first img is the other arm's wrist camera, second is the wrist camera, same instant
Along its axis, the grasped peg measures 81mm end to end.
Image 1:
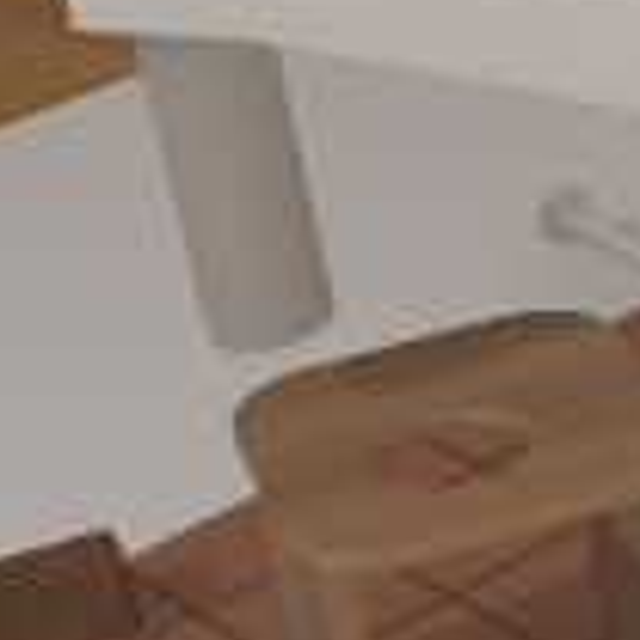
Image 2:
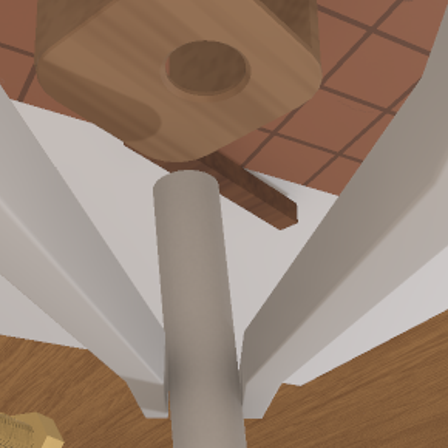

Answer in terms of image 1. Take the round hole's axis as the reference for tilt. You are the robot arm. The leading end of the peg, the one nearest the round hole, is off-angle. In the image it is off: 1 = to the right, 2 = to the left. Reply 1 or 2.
1

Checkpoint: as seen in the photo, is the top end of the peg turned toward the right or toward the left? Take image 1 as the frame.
left

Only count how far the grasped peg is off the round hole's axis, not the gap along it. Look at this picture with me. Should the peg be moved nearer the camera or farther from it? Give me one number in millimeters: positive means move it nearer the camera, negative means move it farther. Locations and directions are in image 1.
+15 mm

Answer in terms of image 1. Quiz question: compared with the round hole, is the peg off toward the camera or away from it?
Away from it

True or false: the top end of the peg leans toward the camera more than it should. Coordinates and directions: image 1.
True

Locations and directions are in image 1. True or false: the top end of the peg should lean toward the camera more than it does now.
False

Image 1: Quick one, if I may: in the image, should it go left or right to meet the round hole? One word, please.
right

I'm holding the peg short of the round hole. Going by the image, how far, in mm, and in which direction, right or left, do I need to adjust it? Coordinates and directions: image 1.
16 mm, right

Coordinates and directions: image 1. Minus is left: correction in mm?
16 mm
